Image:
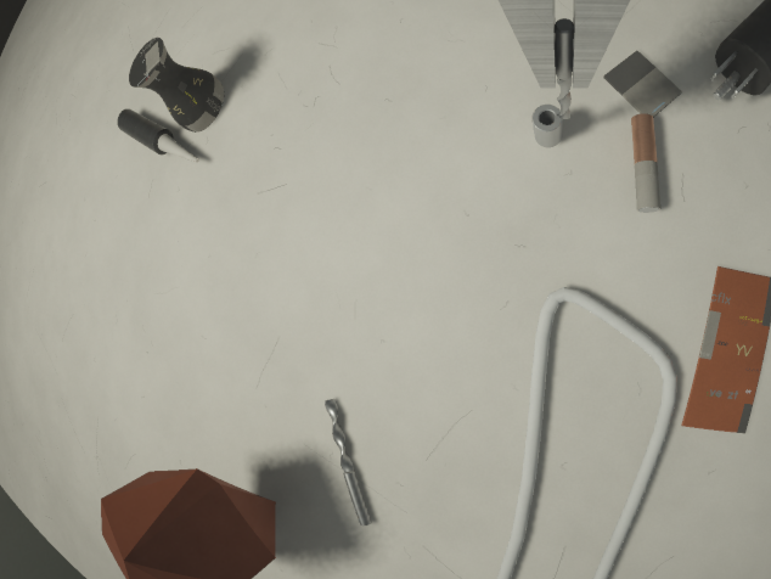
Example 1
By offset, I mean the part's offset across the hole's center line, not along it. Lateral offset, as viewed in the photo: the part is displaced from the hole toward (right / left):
Right
